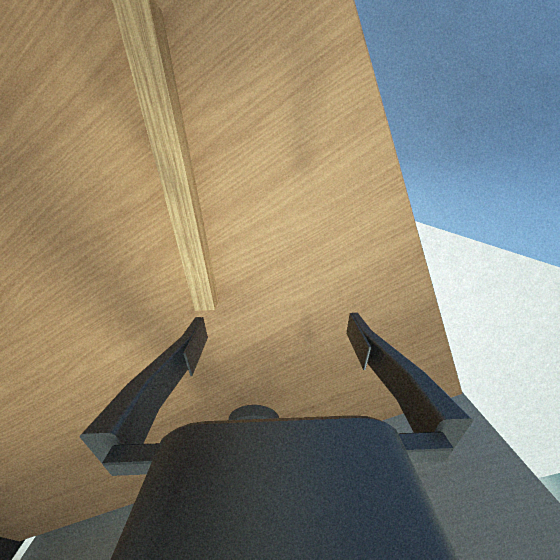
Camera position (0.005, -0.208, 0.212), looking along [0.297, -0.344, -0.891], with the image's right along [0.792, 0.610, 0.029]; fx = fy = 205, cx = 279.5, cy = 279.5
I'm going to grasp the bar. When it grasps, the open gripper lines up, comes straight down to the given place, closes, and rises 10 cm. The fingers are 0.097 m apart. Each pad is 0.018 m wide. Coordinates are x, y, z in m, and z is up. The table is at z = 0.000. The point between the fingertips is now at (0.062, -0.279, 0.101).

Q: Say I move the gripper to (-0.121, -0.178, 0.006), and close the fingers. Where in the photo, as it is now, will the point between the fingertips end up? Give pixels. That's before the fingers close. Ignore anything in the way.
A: (148, 5)

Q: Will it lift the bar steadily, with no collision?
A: Yes.
